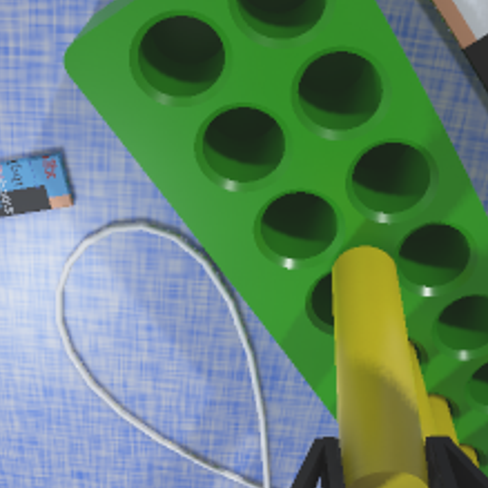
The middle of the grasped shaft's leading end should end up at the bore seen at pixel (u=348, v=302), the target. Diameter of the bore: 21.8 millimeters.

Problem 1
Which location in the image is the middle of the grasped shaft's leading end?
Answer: [364, 273]

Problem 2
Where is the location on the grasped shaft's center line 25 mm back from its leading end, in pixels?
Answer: [370, 328]

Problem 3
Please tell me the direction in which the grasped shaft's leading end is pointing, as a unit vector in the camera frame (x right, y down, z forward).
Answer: [0.07, -0.66, 0.75]

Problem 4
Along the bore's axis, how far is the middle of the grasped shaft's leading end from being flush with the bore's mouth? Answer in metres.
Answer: 0.002 m

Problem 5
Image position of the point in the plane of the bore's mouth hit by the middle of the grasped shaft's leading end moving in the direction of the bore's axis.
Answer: [363, 269]

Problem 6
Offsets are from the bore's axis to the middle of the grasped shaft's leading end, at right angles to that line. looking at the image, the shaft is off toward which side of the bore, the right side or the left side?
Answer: the right side

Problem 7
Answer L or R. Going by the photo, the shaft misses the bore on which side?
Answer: R

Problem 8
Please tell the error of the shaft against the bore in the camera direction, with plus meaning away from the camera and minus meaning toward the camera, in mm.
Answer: -10 mm

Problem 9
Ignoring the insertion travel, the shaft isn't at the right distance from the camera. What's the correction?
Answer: Move it farther from the camera.

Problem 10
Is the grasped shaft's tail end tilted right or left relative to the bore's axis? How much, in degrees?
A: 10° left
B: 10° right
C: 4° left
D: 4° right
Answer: C
